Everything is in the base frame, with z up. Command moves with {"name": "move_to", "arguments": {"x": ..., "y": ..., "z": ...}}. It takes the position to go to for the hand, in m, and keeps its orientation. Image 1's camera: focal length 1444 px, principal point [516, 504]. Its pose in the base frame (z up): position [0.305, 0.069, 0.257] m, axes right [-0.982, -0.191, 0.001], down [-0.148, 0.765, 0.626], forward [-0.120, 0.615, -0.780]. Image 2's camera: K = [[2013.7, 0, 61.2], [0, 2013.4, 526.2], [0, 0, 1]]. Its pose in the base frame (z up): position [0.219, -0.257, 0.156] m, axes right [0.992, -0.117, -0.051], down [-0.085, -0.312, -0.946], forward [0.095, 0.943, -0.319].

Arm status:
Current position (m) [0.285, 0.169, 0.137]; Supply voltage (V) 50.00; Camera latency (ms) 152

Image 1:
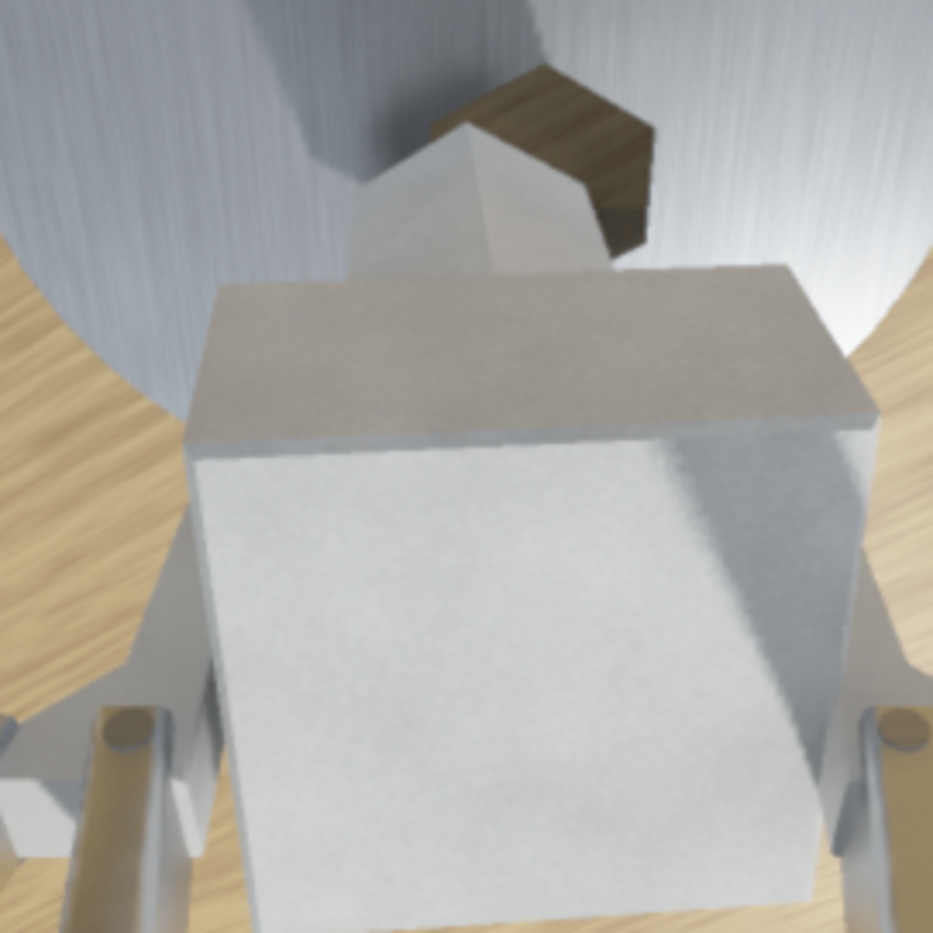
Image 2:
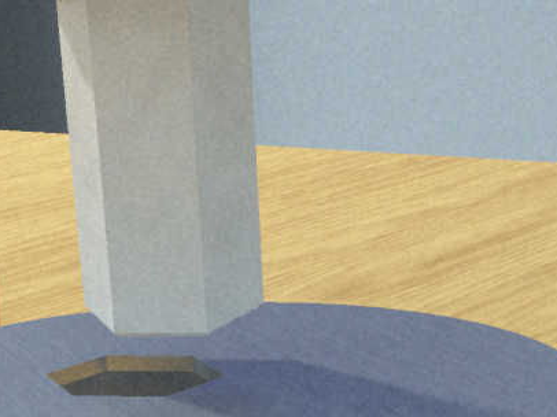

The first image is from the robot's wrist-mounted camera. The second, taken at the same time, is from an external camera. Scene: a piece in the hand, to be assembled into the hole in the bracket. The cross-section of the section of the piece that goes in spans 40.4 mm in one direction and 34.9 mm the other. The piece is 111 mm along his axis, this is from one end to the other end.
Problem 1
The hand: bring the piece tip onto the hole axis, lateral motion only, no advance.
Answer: {"name": "move_to", "arguments": {"x": 0.275, "y": 0.163, "z": 0.137}}
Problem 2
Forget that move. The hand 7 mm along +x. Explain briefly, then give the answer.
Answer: Now at [0.285, 0.169, 0.137]
Move by [0.007, 0.000, 0.000]
x: 0.285 + 0.007 = 0.292
y: 0.169 + 0.000 = 0.169
z: 0.137 + 0.000 = 0.137
Final answer: {"name": "move_to", "arguments": {"x": 0.292, "y": 0.169, "z": 0.137}}
